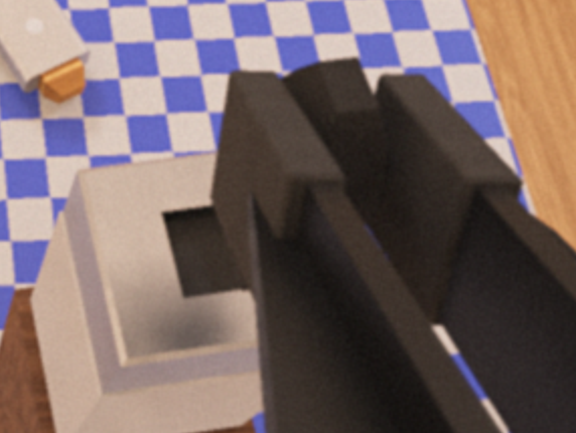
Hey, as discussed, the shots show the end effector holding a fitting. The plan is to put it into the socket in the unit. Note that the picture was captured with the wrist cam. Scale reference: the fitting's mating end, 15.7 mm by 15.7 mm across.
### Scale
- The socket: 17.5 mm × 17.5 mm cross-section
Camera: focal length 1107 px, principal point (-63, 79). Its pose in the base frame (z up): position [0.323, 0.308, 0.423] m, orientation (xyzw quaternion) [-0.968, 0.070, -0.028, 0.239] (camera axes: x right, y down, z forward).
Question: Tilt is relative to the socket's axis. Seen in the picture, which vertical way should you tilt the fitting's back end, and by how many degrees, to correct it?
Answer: Down, 8°

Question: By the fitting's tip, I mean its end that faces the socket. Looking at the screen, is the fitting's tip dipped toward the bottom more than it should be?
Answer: Yes

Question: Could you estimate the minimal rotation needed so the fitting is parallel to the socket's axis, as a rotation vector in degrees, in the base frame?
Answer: [8, 2, 0]

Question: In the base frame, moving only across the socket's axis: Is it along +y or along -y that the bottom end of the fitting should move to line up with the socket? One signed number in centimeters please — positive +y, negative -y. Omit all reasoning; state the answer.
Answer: +0.9

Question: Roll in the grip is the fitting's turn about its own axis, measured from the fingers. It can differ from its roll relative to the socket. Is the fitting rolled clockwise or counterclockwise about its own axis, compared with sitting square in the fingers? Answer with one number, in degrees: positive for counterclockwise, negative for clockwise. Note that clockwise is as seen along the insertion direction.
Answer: +8

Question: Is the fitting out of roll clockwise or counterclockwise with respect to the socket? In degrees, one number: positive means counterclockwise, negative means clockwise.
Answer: -1

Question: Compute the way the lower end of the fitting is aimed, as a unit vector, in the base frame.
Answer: [0.04, -0.14, -0.99]

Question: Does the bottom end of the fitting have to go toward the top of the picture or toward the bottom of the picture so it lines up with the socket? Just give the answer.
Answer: up

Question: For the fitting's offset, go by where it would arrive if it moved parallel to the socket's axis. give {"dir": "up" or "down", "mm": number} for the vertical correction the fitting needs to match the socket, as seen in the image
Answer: {"dir": "up", "mm": 9}

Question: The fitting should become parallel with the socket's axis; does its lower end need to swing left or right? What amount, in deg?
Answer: left, 3°

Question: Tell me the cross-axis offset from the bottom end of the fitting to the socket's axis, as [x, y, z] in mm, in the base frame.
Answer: [-0.7, 9.0, 0.0]

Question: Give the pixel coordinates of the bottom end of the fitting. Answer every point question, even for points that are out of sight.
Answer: (273, 244)

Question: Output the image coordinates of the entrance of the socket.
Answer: (215, 248)

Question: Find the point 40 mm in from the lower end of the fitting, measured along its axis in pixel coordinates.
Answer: (335, 110)

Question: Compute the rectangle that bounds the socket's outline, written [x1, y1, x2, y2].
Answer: [160, 199, 272, 298]

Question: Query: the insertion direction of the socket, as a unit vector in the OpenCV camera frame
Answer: [-0.02, 0.47, 0.88]

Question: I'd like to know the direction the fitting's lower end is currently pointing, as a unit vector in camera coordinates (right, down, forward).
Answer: [0.04, 0.58, 0.81]

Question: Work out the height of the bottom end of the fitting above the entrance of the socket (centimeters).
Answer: 2.7 cm

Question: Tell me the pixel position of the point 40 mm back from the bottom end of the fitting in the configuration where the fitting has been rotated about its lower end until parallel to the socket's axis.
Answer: (360, 144)

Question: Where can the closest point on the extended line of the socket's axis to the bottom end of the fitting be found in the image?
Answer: (254, 194)

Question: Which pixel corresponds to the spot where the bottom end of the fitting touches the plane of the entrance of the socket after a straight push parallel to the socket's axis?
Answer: (232, 292)
